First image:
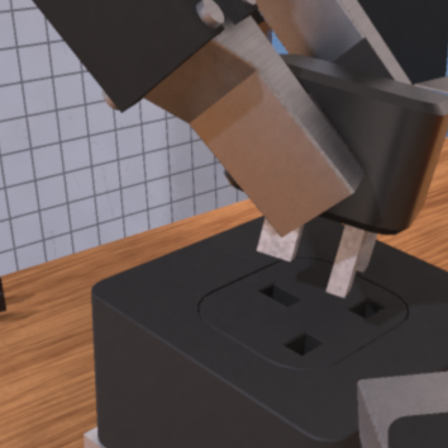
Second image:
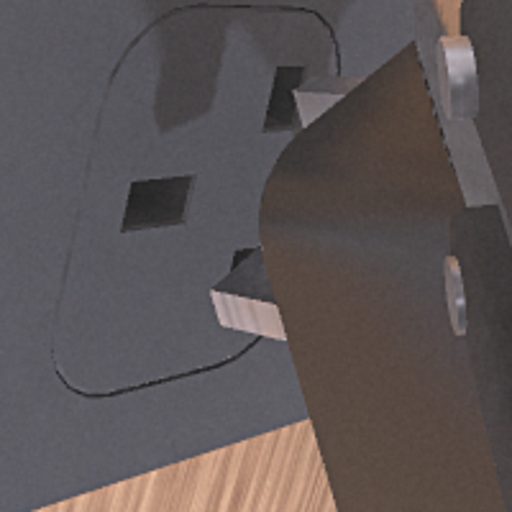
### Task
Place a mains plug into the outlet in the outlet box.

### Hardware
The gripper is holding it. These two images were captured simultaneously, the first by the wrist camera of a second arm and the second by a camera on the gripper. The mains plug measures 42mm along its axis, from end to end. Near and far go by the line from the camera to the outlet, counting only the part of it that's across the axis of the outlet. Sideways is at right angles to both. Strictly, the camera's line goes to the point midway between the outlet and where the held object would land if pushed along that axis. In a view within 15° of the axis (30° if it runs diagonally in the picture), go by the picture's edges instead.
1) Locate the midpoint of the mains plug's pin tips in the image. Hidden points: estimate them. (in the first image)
(306, 266)
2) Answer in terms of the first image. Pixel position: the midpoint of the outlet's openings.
(304, 307)
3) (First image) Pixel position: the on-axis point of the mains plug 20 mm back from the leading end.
(331, 180)
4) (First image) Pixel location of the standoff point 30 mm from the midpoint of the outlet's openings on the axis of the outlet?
(317, 186)
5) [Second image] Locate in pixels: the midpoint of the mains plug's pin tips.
(281, 244)
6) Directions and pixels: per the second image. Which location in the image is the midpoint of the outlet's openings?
(208, 196)
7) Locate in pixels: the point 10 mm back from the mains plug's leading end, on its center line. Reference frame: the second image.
(356, 258)
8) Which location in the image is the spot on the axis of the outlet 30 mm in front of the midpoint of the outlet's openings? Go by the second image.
(425, 312)
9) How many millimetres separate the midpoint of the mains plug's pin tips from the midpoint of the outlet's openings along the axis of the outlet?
11 mm
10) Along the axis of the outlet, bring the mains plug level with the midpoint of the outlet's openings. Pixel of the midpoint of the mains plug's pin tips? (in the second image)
(208, 204)
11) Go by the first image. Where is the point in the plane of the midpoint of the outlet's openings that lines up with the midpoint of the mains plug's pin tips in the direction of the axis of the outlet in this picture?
(302, 309)
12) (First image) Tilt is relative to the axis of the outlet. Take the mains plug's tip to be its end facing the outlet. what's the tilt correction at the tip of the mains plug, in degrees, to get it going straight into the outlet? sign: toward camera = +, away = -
-12°
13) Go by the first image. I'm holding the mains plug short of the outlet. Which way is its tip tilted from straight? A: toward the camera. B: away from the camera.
A
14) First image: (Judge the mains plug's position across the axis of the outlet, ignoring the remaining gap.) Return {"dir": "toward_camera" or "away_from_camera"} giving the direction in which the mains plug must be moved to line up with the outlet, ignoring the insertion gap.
{"dir": "away_from_camera"}
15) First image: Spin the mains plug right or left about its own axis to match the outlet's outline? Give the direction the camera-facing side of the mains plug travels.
left
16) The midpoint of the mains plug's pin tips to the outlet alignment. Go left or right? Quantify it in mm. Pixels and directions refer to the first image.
0 mm
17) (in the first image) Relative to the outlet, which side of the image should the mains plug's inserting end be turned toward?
Right
